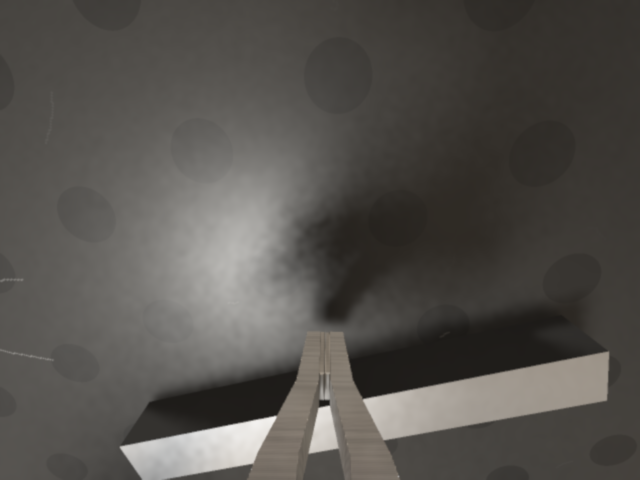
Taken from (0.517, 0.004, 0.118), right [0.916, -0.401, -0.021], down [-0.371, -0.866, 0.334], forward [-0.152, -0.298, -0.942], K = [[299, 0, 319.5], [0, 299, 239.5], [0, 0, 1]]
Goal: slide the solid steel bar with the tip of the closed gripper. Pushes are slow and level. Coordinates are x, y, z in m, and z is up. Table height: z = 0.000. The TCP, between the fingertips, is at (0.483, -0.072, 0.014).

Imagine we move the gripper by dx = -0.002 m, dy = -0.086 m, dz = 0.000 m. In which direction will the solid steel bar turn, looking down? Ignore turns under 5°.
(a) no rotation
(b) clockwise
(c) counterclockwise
b

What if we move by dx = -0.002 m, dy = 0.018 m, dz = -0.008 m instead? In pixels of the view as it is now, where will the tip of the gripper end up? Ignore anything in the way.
(304, 301)
